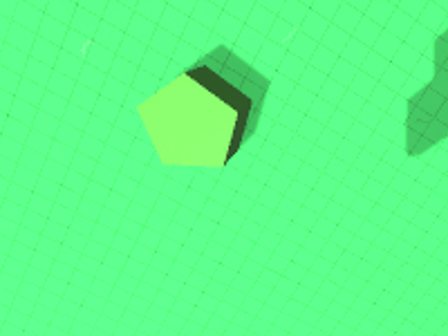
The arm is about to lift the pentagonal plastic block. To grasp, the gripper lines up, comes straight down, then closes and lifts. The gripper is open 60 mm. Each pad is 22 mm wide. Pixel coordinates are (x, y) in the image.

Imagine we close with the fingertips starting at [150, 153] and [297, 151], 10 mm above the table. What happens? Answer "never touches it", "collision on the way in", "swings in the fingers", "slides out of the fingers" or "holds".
holds
